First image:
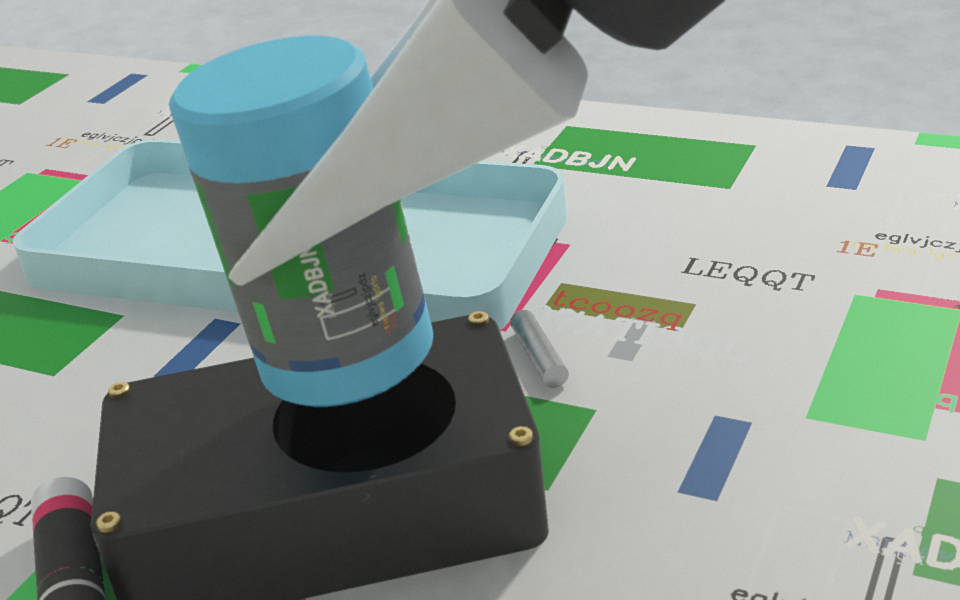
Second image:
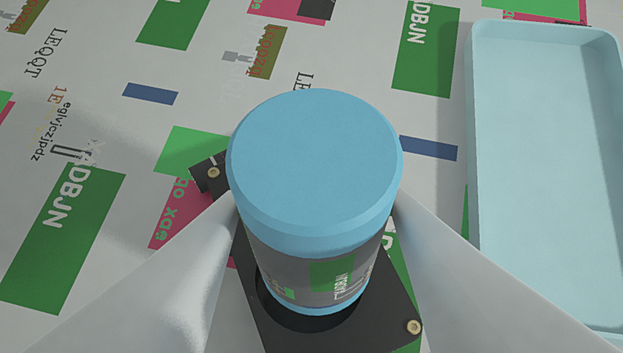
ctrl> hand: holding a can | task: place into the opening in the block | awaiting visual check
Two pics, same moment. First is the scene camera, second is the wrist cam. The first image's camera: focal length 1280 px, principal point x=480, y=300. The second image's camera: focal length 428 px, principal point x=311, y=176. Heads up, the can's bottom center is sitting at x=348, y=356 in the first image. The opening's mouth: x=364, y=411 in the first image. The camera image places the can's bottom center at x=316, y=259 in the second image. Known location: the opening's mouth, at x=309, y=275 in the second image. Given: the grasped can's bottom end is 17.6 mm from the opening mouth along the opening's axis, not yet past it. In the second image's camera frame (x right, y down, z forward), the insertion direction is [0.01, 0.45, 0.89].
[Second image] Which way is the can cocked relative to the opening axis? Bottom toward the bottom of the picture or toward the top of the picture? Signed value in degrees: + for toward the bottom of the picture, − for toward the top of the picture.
5
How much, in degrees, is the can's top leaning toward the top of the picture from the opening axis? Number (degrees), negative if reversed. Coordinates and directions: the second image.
5
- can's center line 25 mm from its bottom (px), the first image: x=326, y=283
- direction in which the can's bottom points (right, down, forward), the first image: [0.18, 0.83, 0.52]
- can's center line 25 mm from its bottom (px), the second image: x=315, y=238
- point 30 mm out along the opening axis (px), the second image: x=308, y=258
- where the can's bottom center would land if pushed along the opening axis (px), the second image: x=316, y=269
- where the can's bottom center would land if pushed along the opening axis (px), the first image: x=357, y=404
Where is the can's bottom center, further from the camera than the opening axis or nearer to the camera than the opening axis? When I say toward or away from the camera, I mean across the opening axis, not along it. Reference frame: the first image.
further
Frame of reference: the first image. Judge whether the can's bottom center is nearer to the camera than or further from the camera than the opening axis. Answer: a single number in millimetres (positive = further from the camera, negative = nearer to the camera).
4.1
